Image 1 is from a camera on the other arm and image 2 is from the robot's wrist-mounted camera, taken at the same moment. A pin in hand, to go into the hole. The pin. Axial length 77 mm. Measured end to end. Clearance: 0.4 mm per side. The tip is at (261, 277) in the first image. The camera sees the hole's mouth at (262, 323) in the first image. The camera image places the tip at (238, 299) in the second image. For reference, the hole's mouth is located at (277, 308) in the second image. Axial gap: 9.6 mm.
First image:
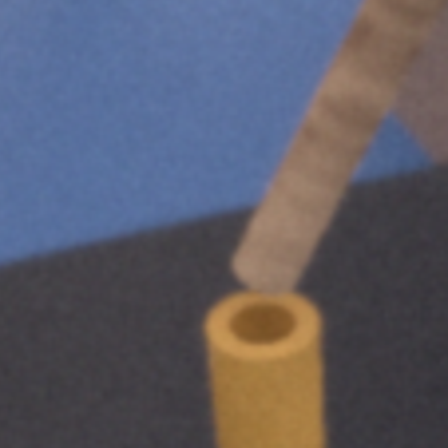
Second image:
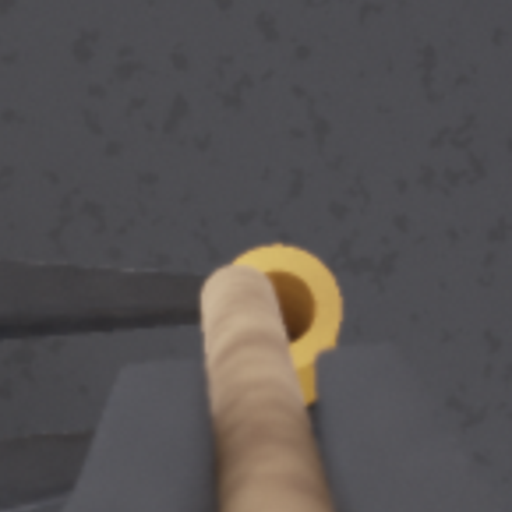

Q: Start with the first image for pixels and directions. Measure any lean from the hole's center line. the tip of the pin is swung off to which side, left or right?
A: left

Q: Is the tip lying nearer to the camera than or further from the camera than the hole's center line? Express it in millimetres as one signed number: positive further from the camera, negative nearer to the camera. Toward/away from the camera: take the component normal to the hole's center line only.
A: -4

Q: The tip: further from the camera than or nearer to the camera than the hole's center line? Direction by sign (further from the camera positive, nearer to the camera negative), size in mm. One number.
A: -4
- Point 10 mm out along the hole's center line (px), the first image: (258, 254)
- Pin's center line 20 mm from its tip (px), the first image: (335, 134)
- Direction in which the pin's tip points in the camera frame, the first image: [-0.43, 0.72, 0.54]
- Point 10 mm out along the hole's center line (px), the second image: (277, 288)
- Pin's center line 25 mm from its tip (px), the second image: (249, 365)
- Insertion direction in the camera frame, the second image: [-0.01, 0.12, 0.99]
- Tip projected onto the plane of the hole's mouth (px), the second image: (239, 318)
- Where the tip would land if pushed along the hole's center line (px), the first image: (265, 344)
